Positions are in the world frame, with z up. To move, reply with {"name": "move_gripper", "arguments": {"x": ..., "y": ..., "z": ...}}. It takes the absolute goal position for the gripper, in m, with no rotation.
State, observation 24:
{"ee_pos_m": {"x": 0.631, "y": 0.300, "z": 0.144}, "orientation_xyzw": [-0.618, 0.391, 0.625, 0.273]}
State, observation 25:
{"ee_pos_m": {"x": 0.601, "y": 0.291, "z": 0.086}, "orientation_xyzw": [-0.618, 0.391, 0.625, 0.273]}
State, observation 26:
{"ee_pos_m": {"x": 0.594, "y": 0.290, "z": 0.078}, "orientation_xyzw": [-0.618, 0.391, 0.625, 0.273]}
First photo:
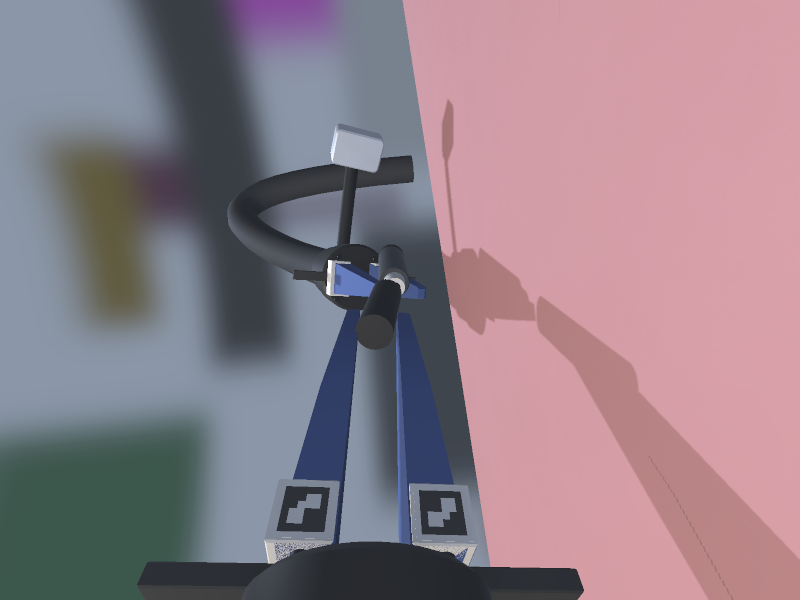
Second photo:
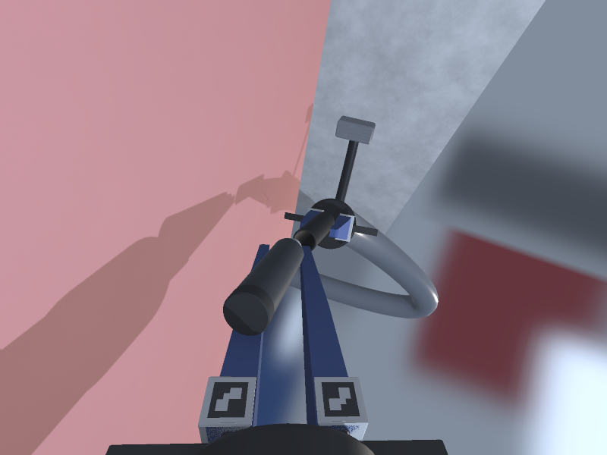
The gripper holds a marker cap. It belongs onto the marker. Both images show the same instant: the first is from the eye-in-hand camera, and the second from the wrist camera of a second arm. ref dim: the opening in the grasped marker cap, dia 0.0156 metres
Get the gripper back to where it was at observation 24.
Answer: {"name": "move_gripper", "arguments": {"x": 0.631, "y": 0.300, "z": 0.144}}
